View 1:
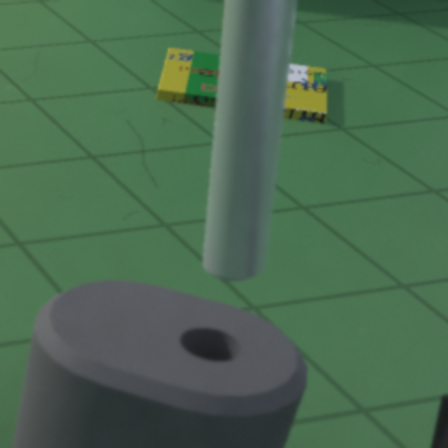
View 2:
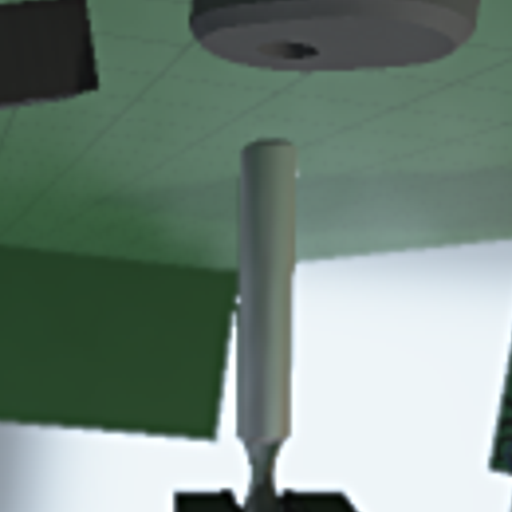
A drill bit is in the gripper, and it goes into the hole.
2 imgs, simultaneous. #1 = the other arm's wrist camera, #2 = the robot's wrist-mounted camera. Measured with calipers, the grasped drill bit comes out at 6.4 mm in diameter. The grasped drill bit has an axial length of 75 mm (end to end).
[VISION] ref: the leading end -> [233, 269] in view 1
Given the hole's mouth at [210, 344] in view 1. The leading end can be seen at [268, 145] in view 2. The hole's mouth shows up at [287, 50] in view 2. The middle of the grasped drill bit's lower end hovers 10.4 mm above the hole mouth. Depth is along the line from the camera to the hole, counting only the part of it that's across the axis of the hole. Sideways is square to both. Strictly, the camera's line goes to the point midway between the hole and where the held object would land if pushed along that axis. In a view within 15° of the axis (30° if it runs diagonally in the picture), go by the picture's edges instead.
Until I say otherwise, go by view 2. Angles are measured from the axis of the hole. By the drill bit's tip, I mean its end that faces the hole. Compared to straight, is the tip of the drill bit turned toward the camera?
No
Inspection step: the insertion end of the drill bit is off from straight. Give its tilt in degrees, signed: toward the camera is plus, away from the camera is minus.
-5°
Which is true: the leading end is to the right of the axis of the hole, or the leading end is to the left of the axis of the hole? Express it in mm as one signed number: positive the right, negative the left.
-0.7
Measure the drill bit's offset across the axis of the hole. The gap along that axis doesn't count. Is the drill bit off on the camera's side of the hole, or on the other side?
the camera's side
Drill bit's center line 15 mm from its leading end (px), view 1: [246, 138]
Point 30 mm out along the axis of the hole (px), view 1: [283, 93]
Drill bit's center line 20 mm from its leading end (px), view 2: [265, 322]
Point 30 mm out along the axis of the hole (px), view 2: [249, 319]
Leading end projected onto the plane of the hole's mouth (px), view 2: [281, 48]
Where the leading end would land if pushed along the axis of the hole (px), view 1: [210, 349]
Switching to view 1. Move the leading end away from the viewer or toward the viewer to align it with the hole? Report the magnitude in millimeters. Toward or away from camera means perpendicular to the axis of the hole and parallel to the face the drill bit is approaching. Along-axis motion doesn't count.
Away, 1.0 mm
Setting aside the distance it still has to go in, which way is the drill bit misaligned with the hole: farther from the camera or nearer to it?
Nearer
